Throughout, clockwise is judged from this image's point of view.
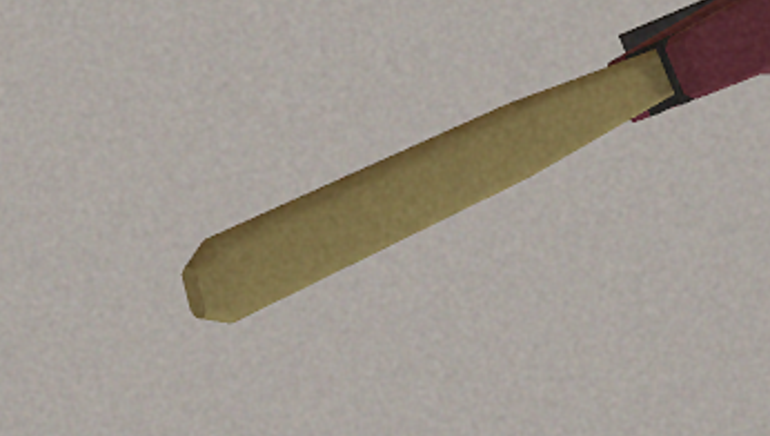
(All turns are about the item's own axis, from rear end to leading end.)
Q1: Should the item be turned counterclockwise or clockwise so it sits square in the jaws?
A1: counterclockwise
